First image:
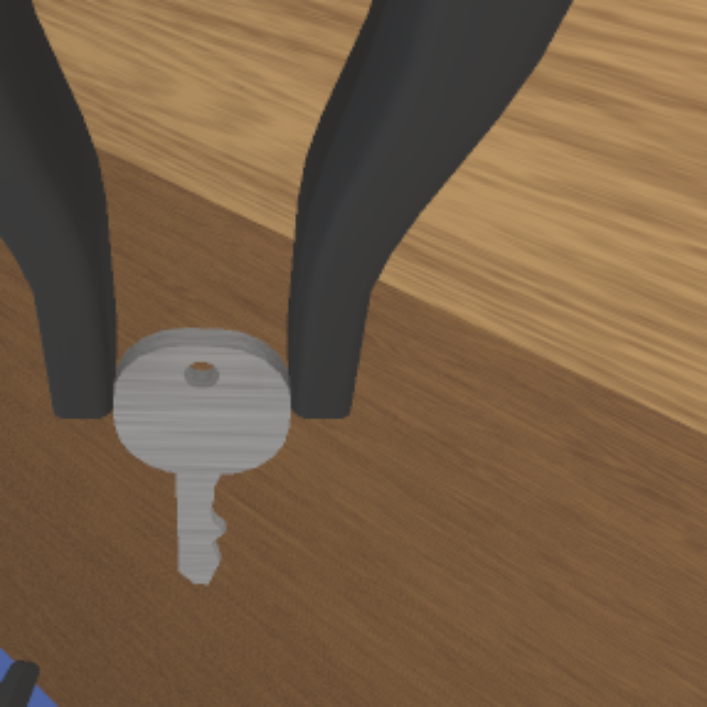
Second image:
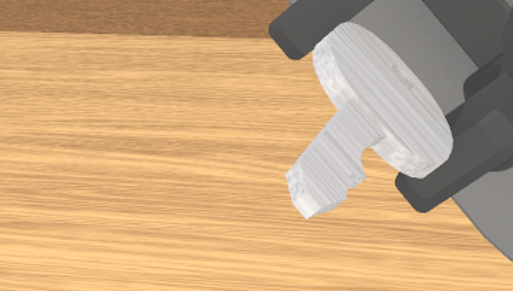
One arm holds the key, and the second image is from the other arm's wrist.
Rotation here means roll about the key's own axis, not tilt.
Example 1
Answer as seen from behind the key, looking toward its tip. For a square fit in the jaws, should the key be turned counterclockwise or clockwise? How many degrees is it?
counterclockwise, 2 degrees
